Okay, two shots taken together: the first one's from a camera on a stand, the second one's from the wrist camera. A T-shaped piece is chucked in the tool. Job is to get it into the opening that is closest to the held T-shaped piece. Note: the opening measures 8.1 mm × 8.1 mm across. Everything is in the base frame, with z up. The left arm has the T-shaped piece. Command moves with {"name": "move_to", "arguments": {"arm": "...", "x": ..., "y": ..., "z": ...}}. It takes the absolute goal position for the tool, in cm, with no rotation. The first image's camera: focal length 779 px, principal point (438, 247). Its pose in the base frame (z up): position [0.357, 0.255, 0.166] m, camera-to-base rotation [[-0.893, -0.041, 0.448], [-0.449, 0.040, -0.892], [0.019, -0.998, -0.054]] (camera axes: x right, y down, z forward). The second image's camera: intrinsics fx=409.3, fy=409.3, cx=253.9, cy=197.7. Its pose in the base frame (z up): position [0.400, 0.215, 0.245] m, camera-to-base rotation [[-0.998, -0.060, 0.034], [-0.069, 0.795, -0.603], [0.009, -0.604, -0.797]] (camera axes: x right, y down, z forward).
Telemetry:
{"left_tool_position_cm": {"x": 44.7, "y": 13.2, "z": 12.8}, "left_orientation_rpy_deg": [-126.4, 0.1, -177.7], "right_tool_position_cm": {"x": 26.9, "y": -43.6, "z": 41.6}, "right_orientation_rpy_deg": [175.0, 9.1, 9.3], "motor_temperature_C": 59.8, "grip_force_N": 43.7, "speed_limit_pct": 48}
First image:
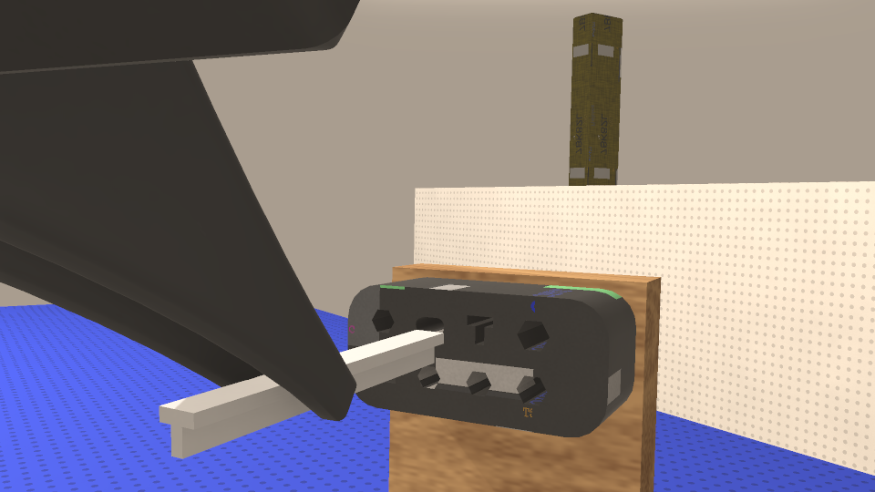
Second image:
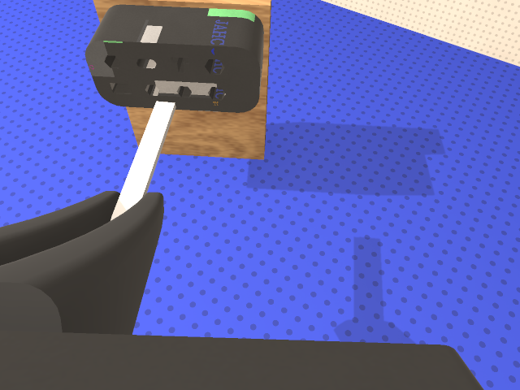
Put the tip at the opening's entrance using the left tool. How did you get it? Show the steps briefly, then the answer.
Now at {"x": 44.7, "y": 13.2, "z": 12.8}
Move by {"x": 0.0, "y": -3.1, "z": 0.0}
x: 44.7 + 0.0 = 44.7
y: 13.2 - 3.1 = 10.1
z: 12.8 + 0.0 = 12.8
=> {"name": "move_to", "arguments": {"arm": "left", "x": 44.7, "y": 10.1, "z": 12.8}}

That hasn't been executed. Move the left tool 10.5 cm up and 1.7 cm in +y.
{"name": "move_to", "arguments": {"arm": "left", "x": 44.7, "y": 14.9, "z": 23.3}}
